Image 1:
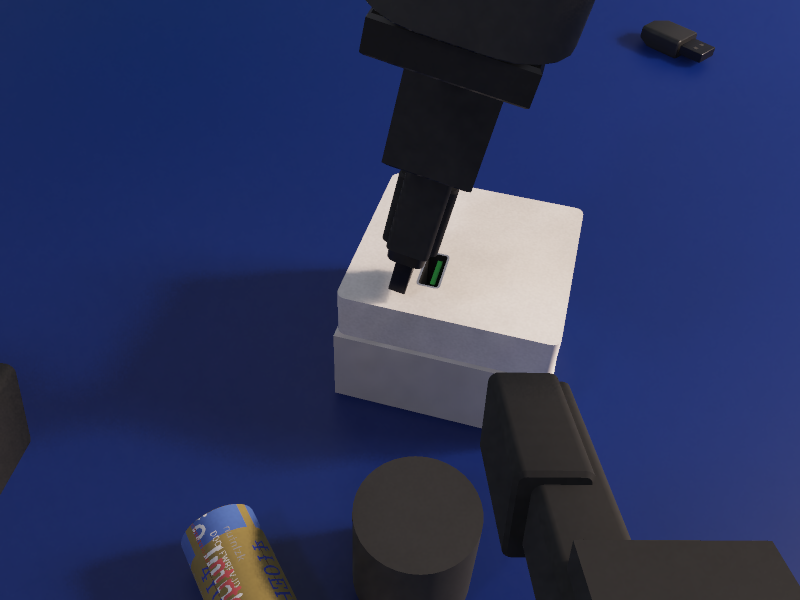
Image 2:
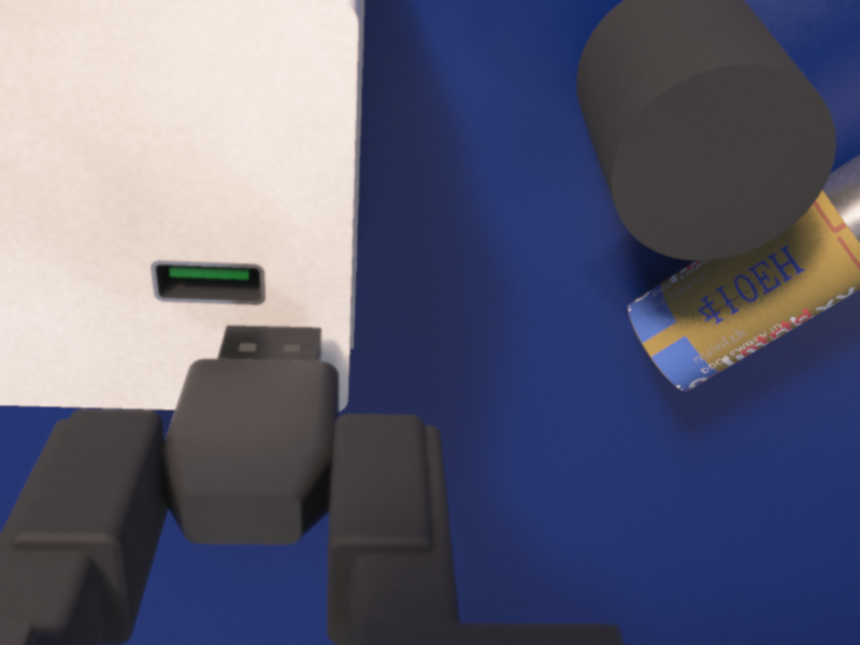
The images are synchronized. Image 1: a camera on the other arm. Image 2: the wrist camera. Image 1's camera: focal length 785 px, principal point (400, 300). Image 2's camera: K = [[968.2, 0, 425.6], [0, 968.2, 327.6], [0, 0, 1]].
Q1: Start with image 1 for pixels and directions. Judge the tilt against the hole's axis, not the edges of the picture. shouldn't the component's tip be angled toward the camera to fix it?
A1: yes

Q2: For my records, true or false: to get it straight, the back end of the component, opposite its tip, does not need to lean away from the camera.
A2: False

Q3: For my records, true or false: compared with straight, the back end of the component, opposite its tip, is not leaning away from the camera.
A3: True

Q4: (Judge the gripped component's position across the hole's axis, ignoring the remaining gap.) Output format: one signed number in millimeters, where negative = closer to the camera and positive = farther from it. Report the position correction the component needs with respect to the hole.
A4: 6.7

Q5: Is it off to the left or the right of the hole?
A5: left

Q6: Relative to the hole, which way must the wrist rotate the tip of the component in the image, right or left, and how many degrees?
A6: Right, 10 degrees
